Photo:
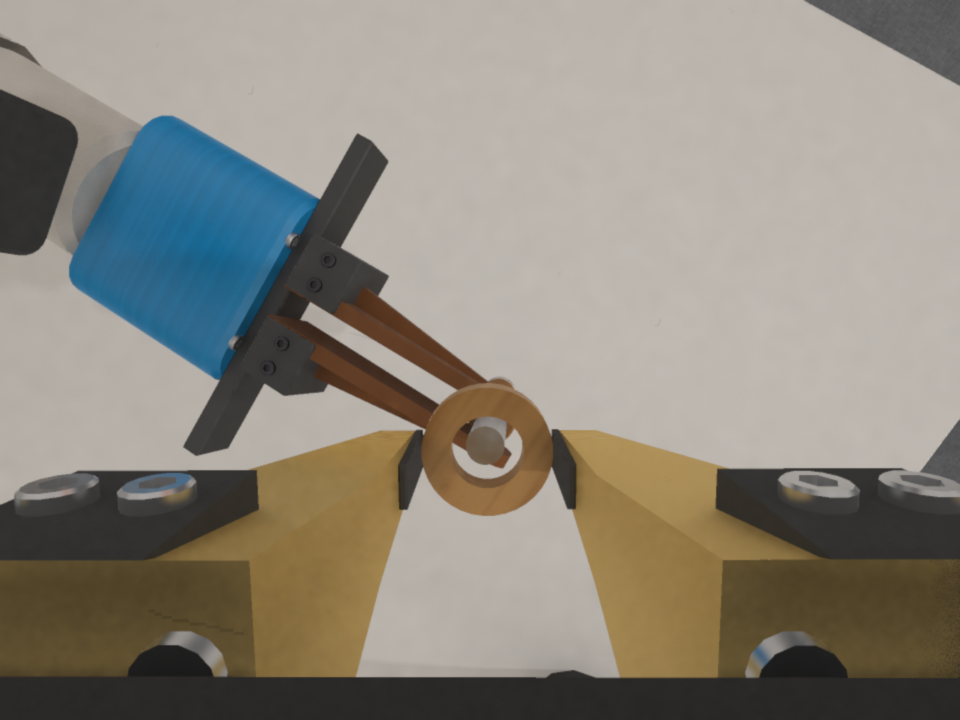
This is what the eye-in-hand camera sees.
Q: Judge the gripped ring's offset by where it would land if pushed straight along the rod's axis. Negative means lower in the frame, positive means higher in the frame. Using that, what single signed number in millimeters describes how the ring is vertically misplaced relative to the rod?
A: +2.0 mm
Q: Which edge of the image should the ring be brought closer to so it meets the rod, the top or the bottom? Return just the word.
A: bottom
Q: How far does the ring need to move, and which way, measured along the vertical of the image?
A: 2.0 mm toward the bottom
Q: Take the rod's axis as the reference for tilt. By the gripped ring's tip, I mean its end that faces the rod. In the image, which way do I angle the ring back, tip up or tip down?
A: Tip down
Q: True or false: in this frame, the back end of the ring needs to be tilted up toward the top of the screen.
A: True
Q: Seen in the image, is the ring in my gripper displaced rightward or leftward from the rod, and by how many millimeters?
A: Rightward, 1.0 mm
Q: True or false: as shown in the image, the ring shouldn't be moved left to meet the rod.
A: False
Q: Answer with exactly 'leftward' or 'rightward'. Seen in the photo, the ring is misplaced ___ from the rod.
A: rightward
